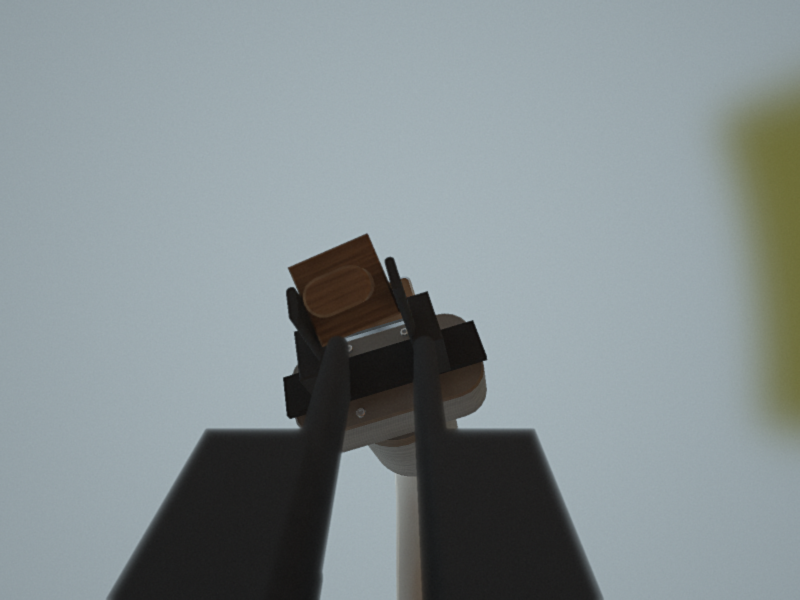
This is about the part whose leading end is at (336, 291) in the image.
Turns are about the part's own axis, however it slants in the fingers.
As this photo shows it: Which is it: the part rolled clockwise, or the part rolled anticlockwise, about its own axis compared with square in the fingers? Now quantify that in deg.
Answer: 6° anticlockwise
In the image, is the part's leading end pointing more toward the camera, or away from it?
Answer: Toward
